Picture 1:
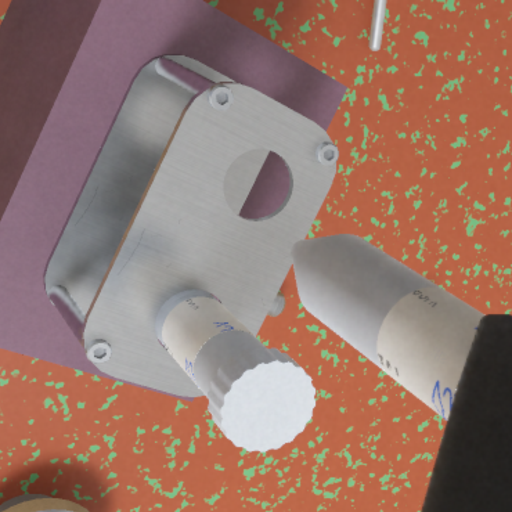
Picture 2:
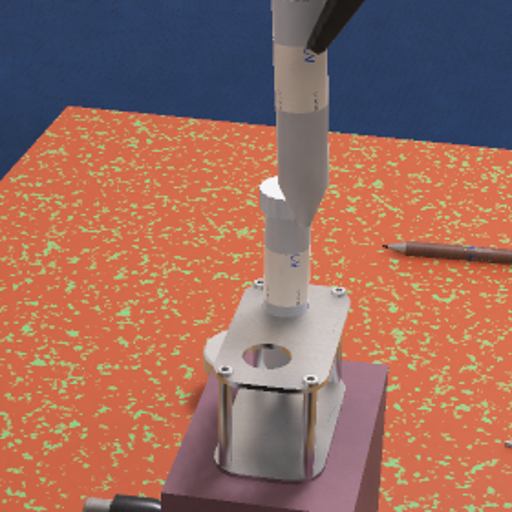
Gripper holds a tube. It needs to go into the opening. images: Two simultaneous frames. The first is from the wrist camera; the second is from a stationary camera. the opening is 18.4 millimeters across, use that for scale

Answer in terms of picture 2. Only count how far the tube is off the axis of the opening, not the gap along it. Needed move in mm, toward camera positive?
3 mm
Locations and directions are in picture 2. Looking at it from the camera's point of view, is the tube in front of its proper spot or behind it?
behind
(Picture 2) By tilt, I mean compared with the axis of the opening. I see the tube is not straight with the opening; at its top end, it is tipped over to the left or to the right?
It is tipped to the left.
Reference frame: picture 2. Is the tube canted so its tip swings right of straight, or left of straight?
Right
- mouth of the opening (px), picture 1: (258, 185)
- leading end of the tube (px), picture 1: (300, 250)
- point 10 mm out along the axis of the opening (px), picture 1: (275, 196)
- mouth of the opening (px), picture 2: (267, 356)
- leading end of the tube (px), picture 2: (304, 224)
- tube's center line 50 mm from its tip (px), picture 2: (301, 87)
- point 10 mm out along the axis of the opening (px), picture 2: (267, 332)
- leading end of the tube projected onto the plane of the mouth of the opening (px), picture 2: (300, 353)
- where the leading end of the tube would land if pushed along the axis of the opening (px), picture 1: (209, 183)
